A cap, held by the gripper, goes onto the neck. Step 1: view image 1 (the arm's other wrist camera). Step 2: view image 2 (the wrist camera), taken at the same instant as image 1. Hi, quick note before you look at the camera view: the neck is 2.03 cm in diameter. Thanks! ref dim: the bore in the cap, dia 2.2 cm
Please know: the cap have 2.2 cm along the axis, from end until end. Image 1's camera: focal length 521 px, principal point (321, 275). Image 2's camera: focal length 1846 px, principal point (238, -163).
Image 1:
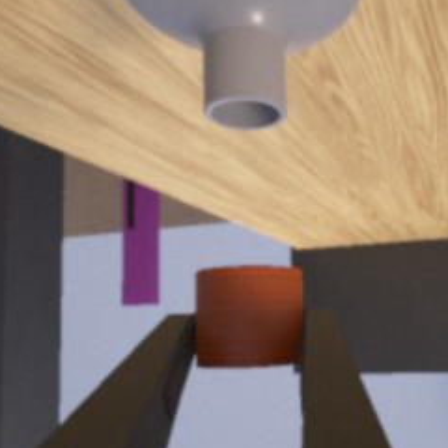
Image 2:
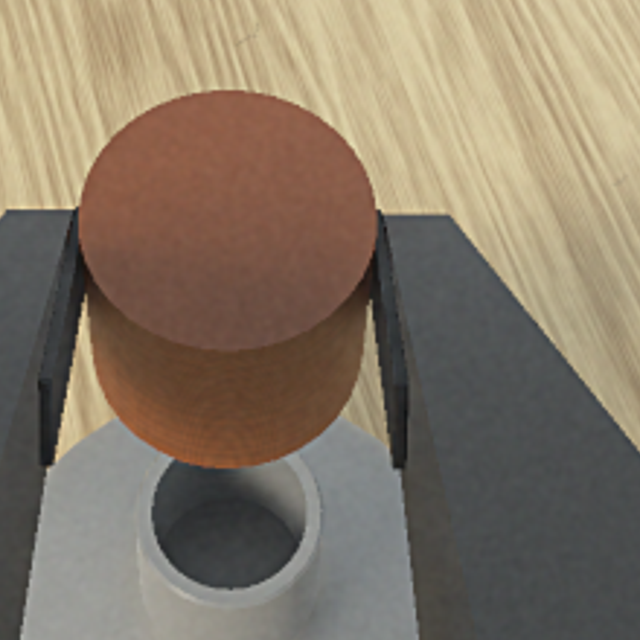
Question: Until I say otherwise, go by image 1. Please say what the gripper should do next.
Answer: It's lined up and straight, so guide it straight on.
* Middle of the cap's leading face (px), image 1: (249, 271)
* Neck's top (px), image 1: (245, 115)
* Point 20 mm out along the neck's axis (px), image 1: (247, 195)
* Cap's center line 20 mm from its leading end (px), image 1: (250, 357)
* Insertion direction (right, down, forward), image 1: [-0.03, -0.99, 0.10]
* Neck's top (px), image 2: (229, 511)
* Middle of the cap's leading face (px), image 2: (227, 339)
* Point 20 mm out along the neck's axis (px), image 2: (229, 426)
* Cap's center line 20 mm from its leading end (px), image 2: (227, 223)
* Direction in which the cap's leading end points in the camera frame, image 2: [0.00, 0.68, 0.73]
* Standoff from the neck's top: 38.3 mm
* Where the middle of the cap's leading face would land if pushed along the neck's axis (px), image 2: (228, 513)
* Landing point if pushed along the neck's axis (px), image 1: (246, 114)
